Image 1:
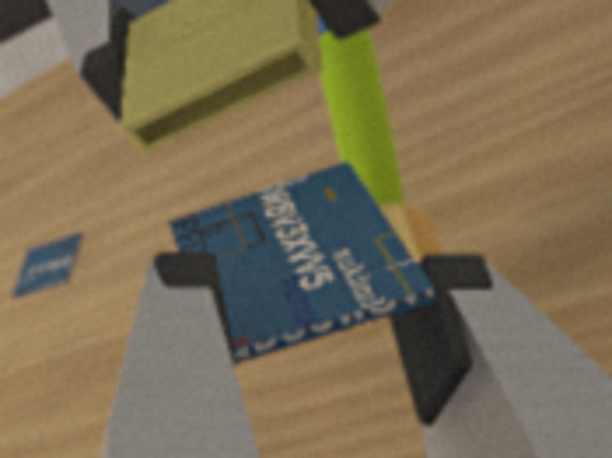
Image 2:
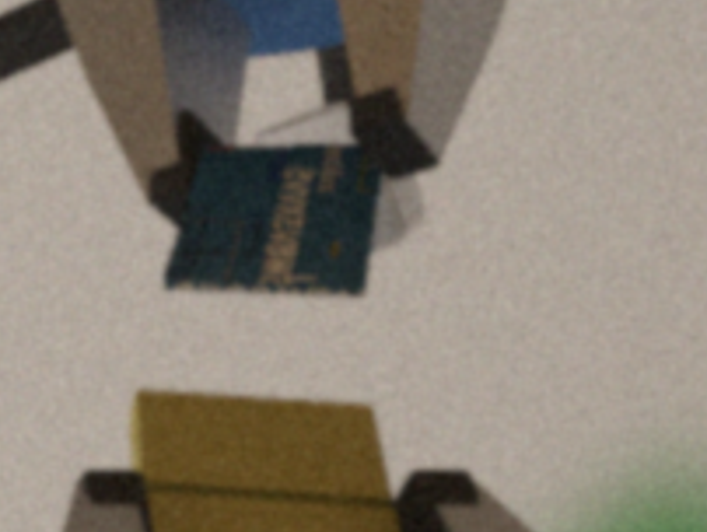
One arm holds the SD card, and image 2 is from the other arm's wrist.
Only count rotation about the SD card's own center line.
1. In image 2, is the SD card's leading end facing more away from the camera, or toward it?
Toward

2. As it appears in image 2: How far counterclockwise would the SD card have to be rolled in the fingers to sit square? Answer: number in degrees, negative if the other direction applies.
23
